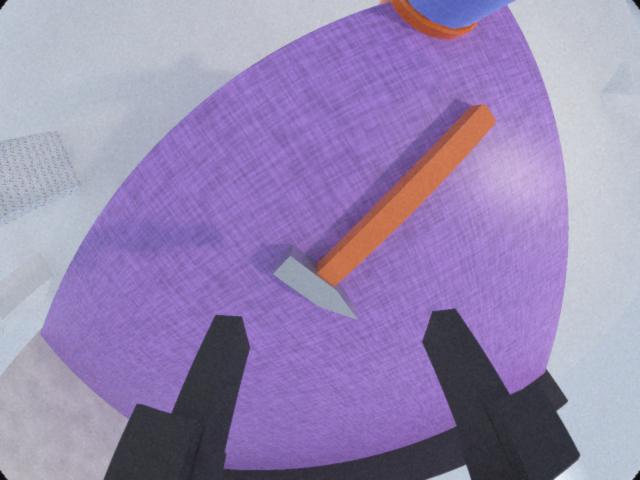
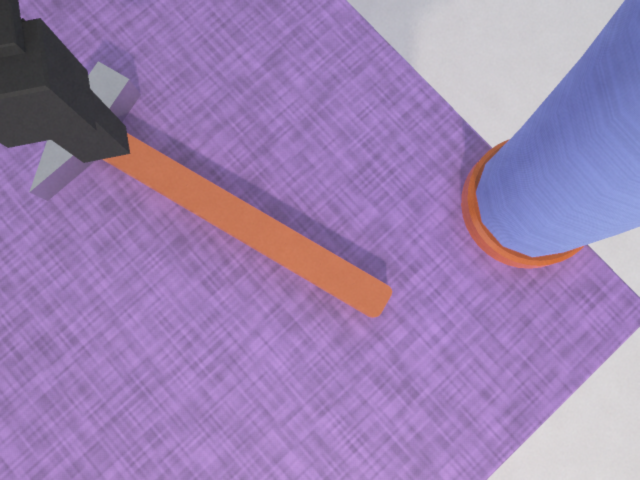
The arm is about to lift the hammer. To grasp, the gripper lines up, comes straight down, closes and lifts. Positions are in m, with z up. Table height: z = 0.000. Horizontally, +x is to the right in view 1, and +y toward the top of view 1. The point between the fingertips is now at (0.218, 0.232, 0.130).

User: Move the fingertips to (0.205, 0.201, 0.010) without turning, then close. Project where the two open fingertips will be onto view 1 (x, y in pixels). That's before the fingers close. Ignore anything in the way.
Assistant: (268, 267) and (361, 266)

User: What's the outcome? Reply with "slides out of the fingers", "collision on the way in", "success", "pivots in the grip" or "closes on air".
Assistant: success

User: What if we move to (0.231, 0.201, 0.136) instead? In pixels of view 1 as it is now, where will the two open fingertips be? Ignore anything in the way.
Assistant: (277, 377) and (434, 367)

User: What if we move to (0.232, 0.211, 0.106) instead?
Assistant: (283, 329) and (424, 322)
